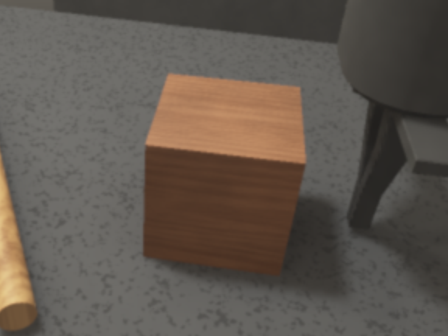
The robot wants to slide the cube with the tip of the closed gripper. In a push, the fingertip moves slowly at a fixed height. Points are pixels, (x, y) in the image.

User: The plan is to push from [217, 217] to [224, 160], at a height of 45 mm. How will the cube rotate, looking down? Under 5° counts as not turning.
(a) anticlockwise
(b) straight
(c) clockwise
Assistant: b
